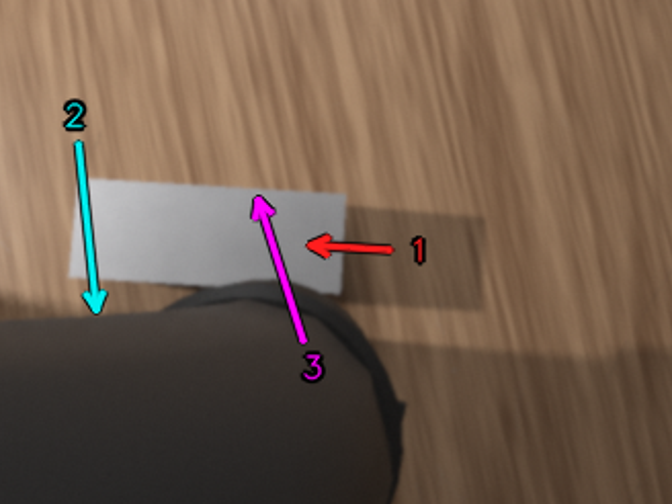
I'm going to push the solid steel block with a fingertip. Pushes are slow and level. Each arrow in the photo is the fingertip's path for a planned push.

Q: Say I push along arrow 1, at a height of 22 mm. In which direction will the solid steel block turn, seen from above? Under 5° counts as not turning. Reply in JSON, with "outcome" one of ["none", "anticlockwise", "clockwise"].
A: {"outcome": "none"}
